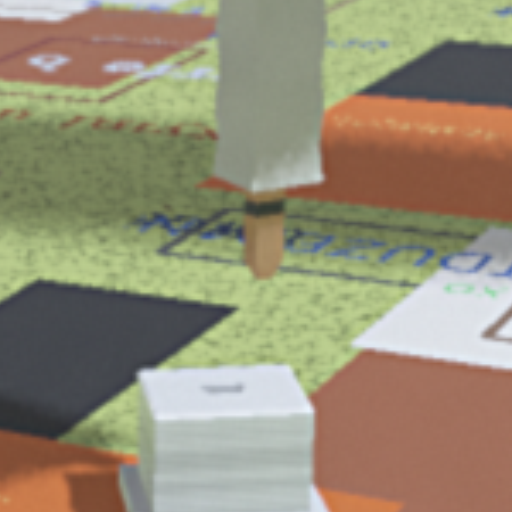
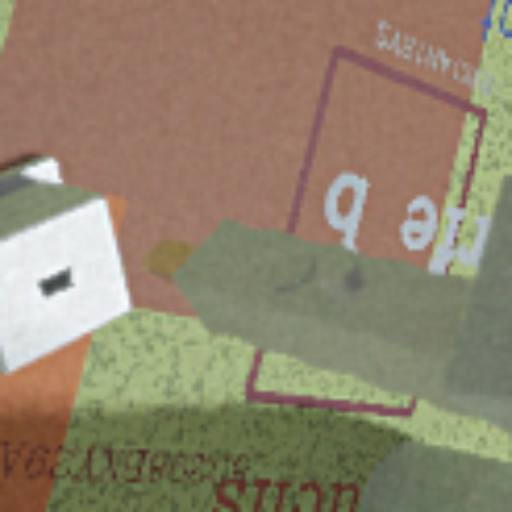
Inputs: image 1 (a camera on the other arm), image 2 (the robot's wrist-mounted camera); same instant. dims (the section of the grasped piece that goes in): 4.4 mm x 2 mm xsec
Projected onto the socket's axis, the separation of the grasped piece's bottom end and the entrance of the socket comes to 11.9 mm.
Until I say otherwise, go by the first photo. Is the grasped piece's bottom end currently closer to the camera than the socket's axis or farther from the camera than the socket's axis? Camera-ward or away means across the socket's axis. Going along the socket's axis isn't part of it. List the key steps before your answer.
The first photo: tip at x=264, y=278, socket at x=223, y=389
The second photo: tip at x=148, y=255, socket at x=57, y=283
Let g be the gap along the axis, d the offset away from the first photo's camera, and s the offset to the right in the first photo
s ≈ 4.3 mm
In the first photo it looks 12.7 mm out along the axis: 0.94 g + 0.35 d = 12.7
In the second photo it looks -6.1 mm across the axis (down is positive): -0.87 d - 0.5 s = -6.1
Solving: g = 11.8 mm, d = 4.5 mm
=> farther

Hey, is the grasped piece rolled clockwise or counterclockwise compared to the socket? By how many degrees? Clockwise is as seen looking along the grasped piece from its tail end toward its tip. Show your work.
Across its tip, its midline runs from x=257, y=279 to x=271, y=276
Matched to the socket, that would run from x=255, y=278 to x=272, y=277
So it's rolled about 21° counterclockwise
=> 21° counterclockwise

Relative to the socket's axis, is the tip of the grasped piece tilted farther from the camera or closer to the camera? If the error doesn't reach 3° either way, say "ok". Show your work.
If it were straight, the grasped piece would be seen about 72° from end-on
It's seen about 72° from end-on
Its tail end leans 72 - 72 = 0°
=> ok

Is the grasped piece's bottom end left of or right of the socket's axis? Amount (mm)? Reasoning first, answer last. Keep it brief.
Tip at x=264, y=278, socket at x=223, y=389
Gap along the axis ≈ 11.9 mm
Pushed straight in, it lands at x=261, y=376
Its miss has a component of 37.8 px right
Scale that way ≈ 8.78 px/mm
Offset = 37.8 / 8.78 = 4.3 mm
=> 4.3 mm right
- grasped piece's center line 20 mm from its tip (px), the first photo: x=269, y=105
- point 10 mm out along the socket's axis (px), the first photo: x=225, y=306
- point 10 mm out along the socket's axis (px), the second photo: x=108, y=300
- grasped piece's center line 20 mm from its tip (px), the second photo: x=270, y=290
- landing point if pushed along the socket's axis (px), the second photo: x=85, y=236

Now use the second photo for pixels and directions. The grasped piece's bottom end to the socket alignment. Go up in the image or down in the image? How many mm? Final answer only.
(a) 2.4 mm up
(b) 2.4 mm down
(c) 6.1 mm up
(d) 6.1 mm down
d

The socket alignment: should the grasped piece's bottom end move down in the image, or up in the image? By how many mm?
6.1 mm down
